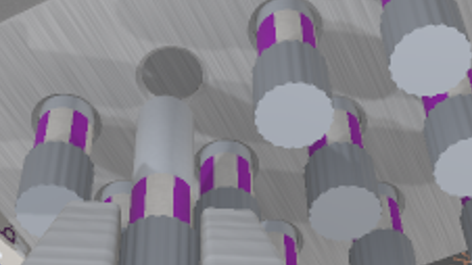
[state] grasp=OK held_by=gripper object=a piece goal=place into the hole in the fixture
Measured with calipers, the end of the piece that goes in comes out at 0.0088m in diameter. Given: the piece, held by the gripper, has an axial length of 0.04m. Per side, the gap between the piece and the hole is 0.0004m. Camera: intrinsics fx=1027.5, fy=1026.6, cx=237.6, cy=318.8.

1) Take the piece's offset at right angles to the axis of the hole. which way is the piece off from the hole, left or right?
left

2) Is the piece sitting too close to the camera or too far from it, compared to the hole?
Too far
